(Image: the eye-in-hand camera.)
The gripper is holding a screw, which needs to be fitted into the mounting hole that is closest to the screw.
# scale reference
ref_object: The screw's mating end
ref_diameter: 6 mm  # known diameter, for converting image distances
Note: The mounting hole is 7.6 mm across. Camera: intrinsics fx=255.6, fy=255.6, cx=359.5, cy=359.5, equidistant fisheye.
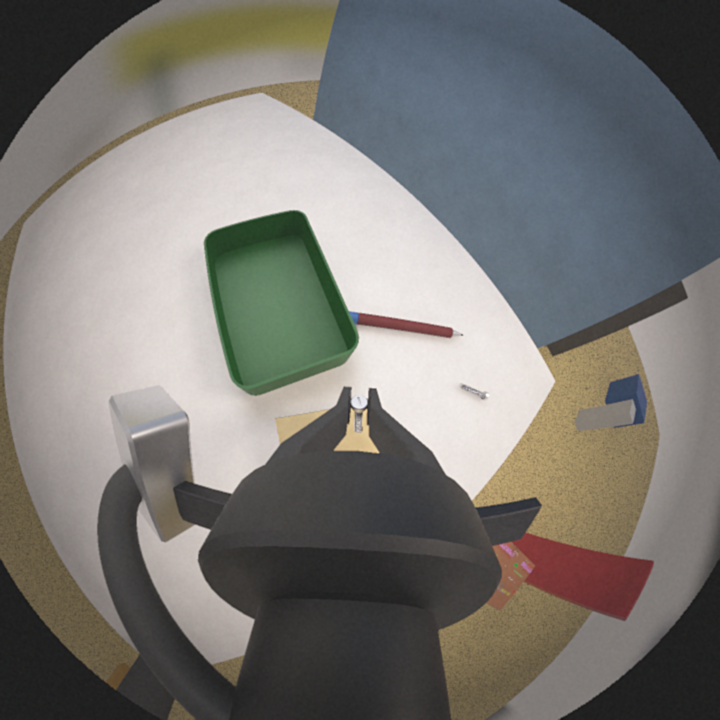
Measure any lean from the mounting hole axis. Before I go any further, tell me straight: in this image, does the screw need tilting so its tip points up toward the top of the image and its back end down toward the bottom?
Yes

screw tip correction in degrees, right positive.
-10

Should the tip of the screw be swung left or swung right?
It should be swung left.

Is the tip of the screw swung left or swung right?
It's swung right.

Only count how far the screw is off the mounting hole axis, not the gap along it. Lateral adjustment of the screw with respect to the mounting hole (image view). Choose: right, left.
Right
